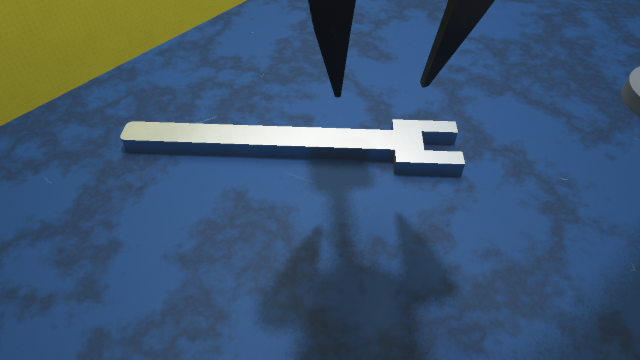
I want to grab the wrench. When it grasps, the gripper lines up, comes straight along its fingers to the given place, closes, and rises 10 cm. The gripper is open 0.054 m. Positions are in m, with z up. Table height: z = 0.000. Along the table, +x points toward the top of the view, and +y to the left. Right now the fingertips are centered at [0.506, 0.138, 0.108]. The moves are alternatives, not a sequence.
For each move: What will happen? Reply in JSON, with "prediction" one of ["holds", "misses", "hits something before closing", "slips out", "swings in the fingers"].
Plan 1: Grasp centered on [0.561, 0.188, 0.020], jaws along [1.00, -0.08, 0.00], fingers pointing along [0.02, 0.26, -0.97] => {"prediction": "misses"}
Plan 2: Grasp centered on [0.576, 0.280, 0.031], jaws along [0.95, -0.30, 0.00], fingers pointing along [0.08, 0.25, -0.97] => {"prediction": "misses"}
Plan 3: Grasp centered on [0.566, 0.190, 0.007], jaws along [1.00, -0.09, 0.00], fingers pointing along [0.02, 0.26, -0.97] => {"prediction": "holds"}
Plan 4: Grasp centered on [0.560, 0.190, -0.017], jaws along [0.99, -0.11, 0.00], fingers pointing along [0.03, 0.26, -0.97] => {"prediction": "hits something before closing"}
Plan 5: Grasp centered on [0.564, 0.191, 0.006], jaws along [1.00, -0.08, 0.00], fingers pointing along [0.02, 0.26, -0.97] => {"prediction": "holds"}
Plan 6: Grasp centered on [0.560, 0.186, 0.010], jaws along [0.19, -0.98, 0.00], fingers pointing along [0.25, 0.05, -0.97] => {"prediction": "hits something before closing"}
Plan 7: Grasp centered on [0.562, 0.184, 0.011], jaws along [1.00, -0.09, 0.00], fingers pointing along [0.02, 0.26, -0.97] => {"prediction": "holds"}
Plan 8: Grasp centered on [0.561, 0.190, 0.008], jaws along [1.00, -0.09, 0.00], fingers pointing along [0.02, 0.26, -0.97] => {"prediction": "holds"}
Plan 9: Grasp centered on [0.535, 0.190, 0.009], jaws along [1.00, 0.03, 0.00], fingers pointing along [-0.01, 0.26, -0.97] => {"prediction": "hits something before closing"}
